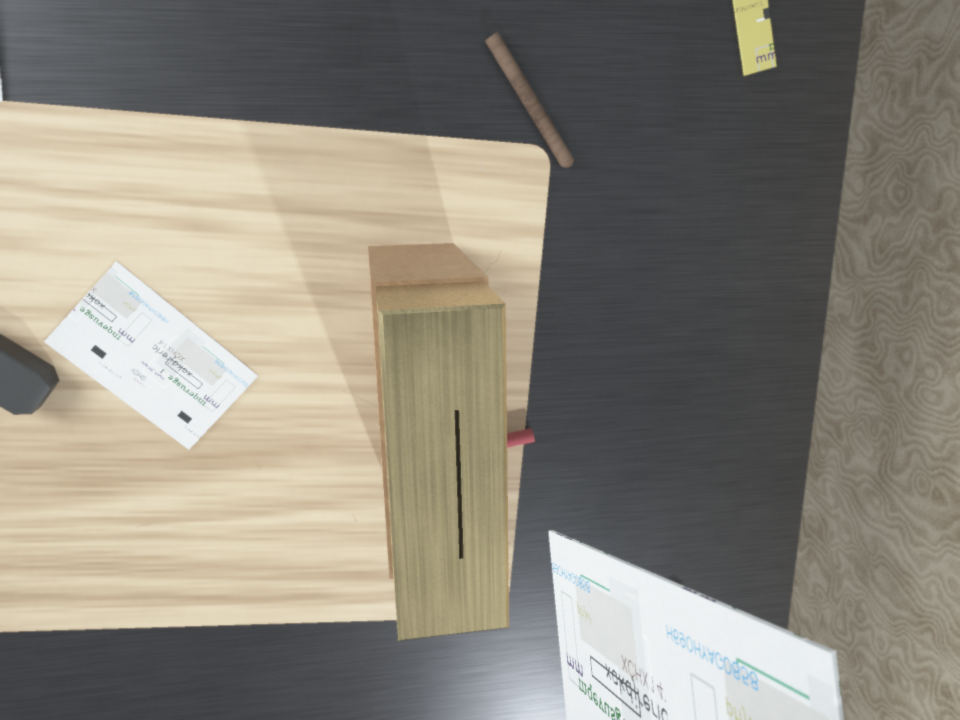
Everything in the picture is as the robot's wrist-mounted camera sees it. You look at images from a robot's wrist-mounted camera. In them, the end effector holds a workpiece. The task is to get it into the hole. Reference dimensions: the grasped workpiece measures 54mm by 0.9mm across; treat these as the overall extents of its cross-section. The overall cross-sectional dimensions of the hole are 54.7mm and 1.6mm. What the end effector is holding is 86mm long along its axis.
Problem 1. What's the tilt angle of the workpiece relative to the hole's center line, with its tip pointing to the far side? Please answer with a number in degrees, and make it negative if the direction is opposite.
17

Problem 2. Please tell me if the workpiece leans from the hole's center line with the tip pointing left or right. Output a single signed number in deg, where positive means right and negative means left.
-12

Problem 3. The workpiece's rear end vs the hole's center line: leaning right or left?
Right
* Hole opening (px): (459, 486)
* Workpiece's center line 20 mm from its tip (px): (600, 689)
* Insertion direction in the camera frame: [-0.16, -0.27, 0.95]
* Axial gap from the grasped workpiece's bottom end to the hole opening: 93 mm
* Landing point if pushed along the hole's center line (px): (490, 476)
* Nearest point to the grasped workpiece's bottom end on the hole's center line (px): (514, 673)
